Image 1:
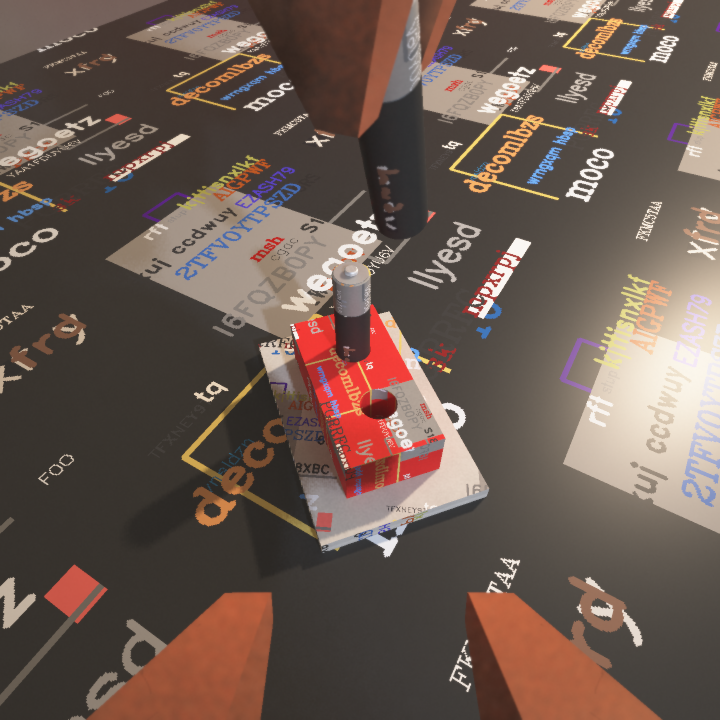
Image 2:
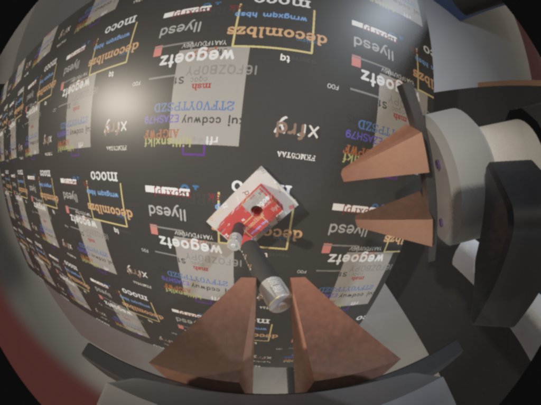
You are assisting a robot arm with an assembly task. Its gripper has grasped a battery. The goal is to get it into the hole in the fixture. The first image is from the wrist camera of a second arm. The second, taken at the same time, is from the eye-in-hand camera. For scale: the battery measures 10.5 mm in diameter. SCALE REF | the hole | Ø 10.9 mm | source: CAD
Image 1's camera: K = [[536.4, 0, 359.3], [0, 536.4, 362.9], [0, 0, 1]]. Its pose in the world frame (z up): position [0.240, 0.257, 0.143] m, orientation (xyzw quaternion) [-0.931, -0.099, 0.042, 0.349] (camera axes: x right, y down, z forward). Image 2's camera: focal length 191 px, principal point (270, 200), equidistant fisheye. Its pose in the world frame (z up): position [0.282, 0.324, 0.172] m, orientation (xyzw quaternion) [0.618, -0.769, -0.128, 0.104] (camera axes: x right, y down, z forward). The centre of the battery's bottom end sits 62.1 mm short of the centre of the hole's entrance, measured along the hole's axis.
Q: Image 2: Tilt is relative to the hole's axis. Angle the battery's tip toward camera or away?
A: toward

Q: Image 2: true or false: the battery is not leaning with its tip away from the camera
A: false

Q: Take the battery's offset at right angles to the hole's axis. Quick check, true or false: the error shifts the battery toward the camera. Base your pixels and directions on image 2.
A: True

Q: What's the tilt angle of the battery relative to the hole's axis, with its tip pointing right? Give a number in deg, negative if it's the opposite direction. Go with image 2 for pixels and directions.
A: -21

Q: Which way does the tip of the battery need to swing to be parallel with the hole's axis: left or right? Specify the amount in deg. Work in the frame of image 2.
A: right, 21 deg

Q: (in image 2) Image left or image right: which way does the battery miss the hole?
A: Image left

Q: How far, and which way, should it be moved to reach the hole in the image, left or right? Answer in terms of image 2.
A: 0.8 mm right
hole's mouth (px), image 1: (378, 403)
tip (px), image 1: (401, 218)
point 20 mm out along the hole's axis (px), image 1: (380, 356)
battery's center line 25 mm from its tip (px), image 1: (389, 117)
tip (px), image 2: (249, 247)
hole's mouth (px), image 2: (256, 211)
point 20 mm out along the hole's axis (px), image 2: (255, 221)
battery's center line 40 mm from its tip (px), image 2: (277, 297)
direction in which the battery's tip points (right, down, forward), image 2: [-0.36, -0.29, 0.89]
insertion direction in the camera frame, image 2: [0.00, -0.33, 0.95]
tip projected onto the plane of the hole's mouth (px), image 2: (256, 207)
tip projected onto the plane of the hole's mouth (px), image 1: (390, 407)

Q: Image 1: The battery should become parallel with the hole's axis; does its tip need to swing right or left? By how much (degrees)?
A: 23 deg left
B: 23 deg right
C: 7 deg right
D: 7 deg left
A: D
